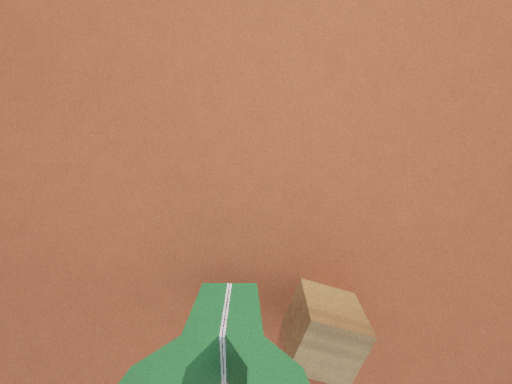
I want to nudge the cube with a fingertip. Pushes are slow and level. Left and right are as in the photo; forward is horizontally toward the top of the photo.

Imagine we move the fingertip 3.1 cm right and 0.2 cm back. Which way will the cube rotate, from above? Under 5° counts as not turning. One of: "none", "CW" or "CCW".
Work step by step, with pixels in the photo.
The push goes from (230, 303) to (307, 307).
In the photo, it goes mostly right.
The center of mass is at (323, 330).
The push's line passes above the center of mass.
Pushing right, above the center of mass, turns it clockwise.
Answer: CW
